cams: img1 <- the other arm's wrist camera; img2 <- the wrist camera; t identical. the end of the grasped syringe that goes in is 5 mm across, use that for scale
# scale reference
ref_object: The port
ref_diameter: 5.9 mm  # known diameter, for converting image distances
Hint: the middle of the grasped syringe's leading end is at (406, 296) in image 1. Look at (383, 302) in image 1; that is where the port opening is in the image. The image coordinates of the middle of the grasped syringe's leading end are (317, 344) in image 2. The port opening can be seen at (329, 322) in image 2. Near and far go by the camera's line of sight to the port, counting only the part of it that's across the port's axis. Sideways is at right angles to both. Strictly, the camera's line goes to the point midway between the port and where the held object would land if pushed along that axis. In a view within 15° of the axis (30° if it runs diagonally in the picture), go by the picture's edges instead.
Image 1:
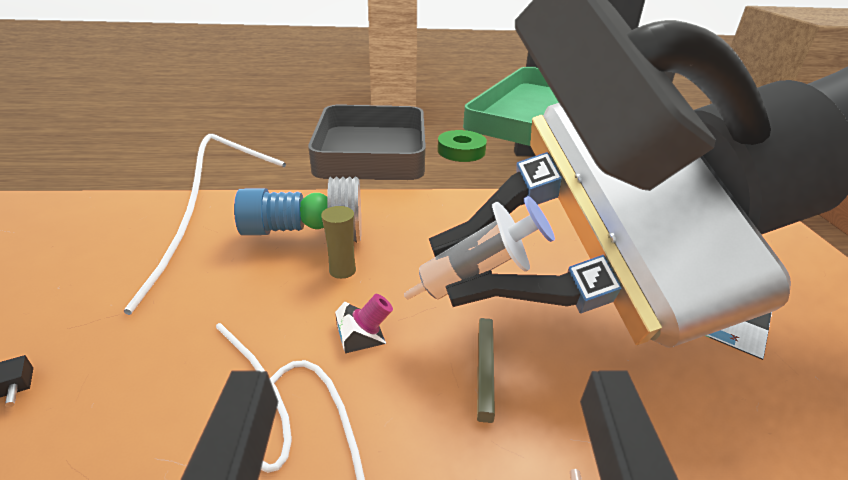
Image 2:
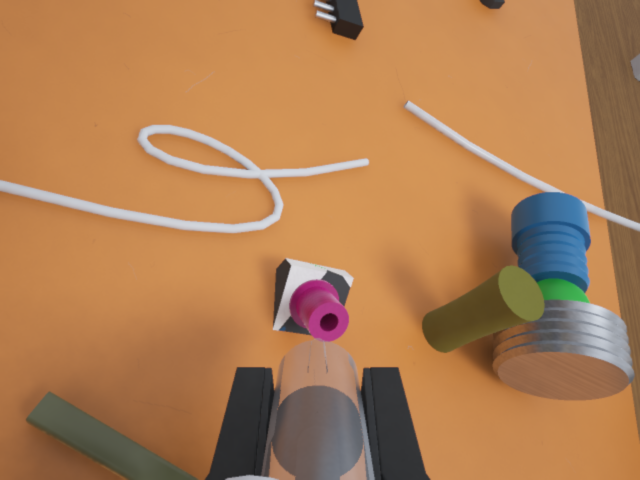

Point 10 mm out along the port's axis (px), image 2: (341, 337)
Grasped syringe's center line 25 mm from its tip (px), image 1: (445, 273)
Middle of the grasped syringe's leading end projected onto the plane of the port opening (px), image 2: (304, 325)

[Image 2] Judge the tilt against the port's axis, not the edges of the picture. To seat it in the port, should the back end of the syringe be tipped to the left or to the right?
right

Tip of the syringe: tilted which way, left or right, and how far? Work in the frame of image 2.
15° to the right
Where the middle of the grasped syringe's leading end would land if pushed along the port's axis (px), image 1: (390, 313)
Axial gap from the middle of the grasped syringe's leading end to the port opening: 13 mm

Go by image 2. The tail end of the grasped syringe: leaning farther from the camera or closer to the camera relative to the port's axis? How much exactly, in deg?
10 deg closer
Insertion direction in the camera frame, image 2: [-0.31, -0.25, 0.92]
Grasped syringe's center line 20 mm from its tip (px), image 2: (317, 386)
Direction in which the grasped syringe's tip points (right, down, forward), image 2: [0.00, -0.26, 0.97]

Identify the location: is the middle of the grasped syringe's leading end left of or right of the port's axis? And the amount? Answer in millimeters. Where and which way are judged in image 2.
6 mm left

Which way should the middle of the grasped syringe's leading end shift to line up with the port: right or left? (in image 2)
Right
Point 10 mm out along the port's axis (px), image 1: (395, 289)
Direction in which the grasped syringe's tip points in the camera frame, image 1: [-0.78, 0.49, 0.38]

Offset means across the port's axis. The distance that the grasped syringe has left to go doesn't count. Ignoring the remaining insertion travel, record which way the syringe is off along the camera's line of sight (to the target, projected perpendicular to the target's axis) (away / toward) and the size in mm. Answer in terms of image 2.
Toward, 4 mm
